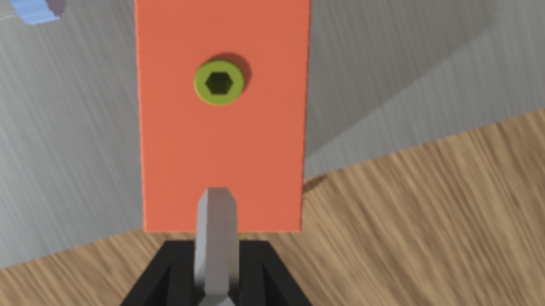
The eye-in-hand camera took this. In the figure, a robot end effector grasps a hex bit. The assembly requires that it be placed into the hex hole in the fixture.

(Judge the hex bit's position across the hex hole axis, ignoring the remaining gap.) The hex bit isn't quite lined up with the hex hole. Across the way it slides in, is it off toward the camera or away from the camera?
toward
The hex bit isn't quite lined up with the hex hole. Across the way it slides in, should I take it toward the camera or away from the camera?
away
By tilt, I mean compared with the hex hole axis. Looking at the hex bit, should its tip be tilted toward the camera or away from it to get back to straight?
toward
